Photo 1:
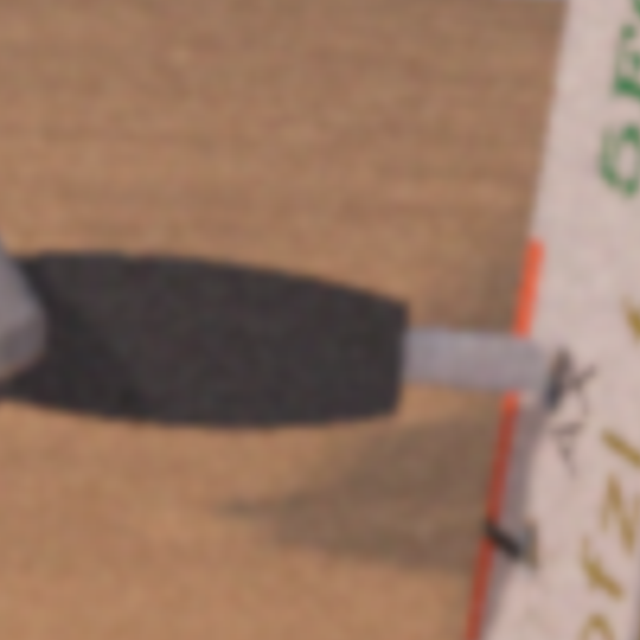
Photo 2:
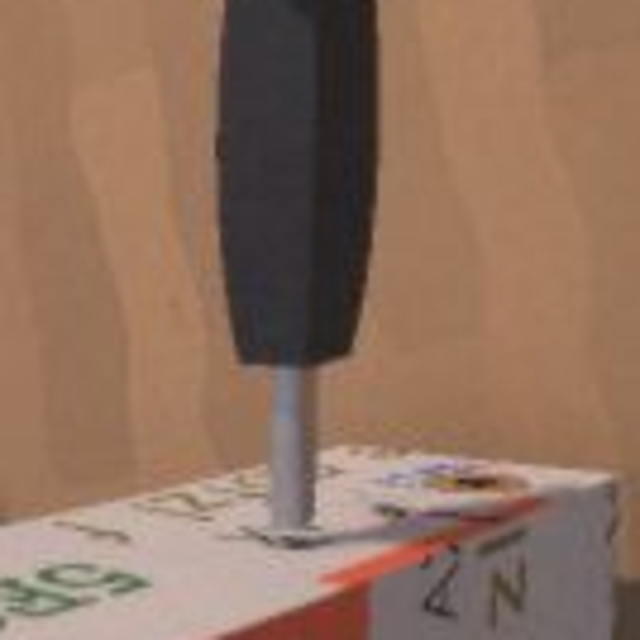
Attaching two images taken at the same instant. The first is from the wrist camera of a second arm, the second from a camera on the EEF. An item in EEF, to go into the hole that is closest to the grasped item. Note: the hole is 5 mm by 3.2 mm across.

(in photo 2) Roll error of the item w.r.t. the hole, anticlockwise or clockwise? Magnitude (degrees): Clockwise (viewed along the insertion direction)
Can't tell exactly from this view: somewhere between 12° clockwise and 16° anticlockwise. I'd look again from closer, or from another side.

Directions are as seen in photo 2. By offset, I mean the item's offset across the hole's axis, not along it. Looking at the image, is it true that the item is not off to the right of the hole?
Yes

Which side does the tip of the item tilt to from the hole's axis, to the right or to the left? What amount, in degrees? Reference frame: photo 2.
0°

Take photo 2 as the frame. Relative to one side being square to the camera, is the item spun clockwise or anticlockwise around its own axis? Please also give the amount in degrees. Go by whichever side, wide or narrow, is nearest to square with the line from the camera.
Hard to tell from this view: somewhere between 38° clockwise and 1° clockwise. I'd look again from closer, or from another side.

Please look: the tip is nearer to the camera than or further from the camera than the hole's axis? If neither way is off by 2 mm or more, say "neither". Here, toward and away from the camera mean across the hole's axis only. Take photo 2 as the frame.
neither
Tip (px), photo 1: (542, 366)
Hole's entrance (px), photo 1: (556, 380)
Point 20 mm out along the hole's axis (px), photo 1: (313, 363)
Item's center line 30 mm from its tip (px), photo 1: (170, 339)
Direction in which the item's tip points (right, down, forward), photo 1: [0.95, 0.06, 0.30]
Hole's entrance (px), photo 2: (306, 541)
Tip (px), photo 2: (292, 522)
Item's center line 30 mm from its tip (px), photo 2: (301, 118)
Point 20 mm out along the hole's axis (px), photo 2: (311, 276)
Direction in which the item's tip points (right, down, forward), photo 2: [-0.02, 1.00, -0.09]
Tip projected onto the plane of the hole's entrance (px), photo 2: (292, 543)
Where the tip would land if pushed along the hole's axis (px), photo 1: (561, 368)

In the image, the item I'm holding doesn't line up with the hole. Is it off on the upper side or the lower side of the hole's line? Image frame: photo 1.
upper
